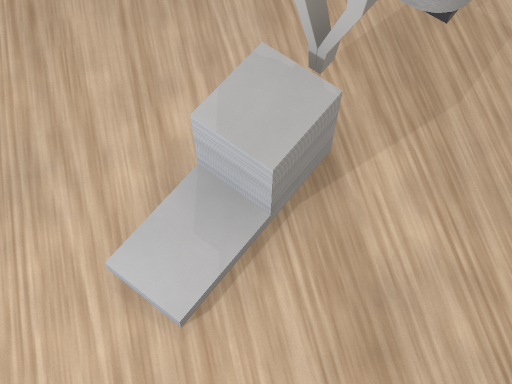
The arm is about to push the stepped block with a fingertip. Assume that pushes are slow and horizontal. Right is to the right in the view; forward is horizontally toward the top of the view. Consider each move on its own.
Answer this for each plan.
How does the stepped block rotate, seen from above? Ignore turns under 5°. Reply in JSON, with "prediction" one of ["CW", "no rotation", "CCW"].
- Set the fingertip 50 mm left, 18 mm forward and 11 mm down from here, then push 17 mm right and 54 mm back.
{"prediction": "CW"}
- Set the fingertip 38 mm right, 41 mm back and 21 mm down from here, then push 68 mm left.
{"prediction": "CCW"}
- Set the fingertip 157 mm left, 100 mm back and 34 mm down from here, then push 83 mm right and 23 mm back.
{"prediction": "CCW"}
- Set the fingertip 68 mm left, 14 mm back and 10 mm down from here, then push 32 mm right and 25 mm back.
{"prediction": "CW"}
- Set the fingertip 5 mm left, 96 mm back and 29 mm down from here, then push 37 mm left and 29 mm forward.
{"prediction": "CW"}
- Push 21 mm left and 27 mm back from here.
{"prediction": "no rotation"}
